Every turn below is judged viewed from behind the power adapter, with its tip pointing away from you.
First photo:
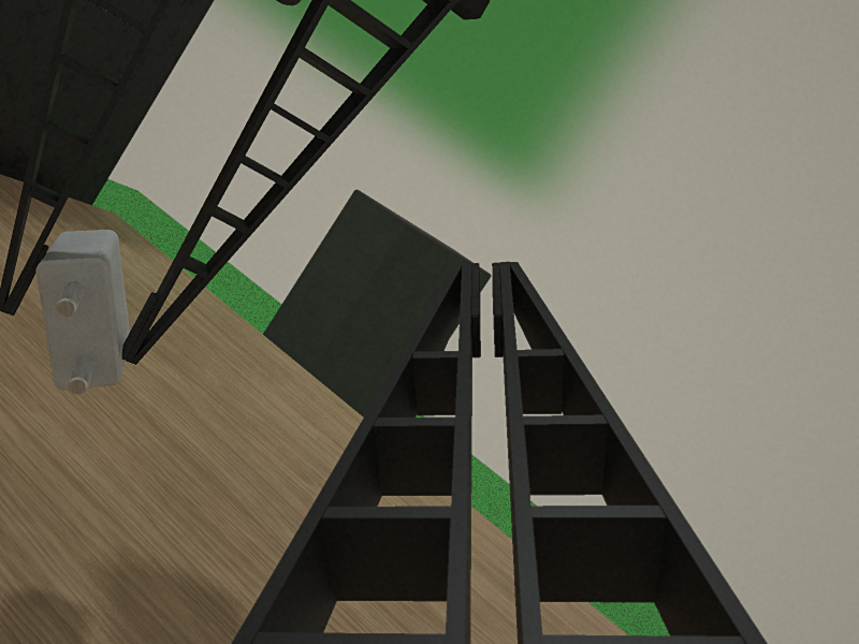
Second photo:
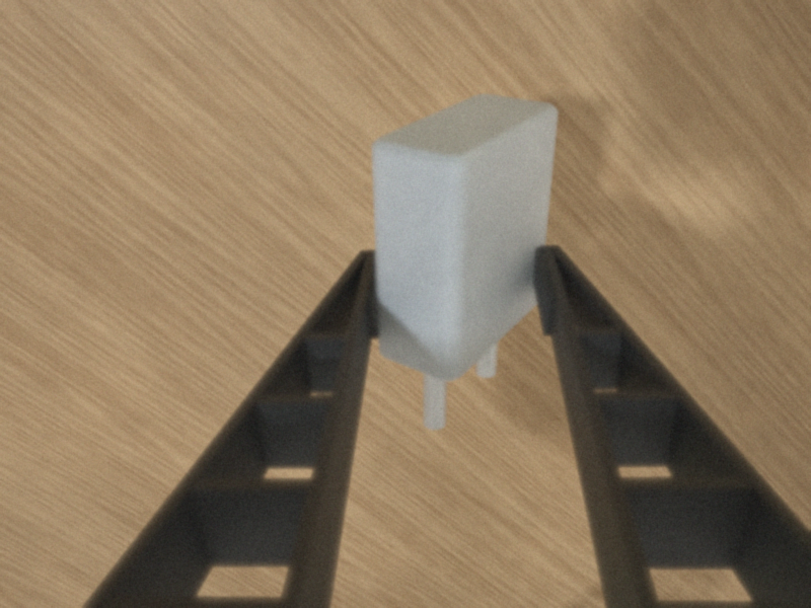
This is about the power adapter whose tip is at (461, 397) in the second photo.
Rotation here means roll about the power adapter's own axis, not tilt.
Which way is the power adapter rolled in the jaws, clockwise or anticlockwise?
clockwise
